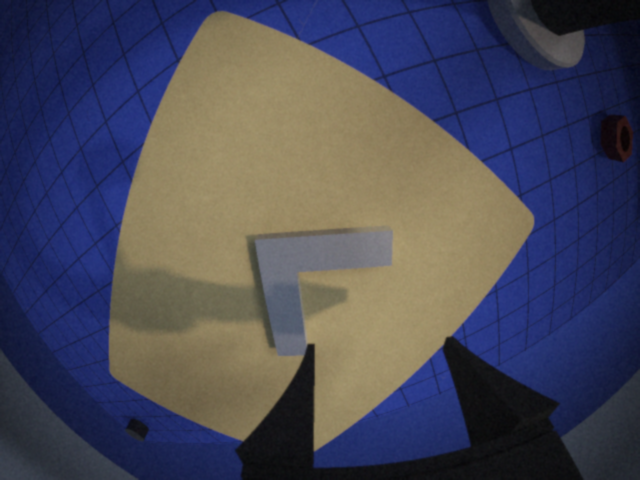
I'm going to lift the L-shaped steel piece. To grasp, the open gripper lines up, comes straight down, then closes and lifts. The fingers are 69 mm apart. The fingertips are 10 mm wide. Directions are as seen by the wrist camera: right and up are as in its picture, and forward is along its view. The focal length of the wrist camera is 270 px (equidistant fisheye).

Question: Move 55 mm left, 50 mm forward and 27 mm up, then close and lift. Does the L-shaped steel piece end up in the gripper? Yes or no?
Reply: Yes
